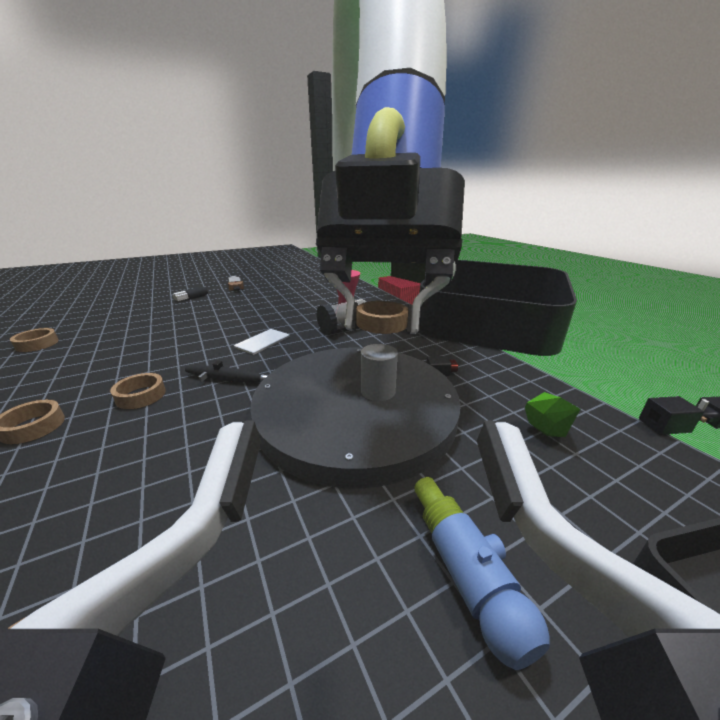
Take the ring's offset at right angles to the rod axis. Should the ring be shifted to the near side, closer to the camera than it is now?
Yes
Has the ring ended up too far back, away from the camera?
Yes
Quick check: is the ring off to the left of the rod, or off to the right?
It's off to the right.
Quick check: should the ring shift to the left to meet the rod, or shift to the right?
It should shift to the left.
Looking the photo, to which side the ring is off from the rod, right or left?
Right
